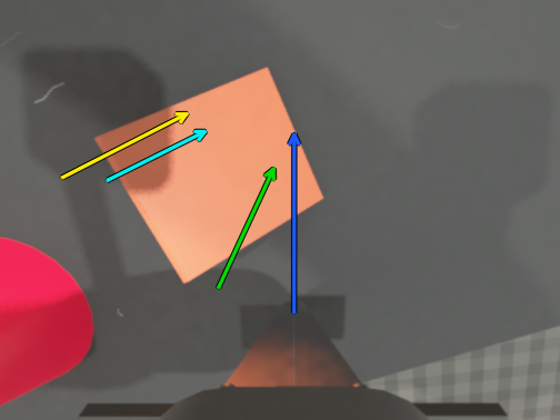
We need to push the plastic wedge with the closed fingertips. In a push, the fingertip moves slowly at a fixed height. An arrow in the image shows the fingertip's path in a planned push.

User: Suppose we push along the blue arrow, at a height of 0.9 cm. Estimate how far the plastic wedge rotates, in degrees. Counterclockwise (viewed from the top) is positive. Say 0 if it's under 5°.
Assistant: 40
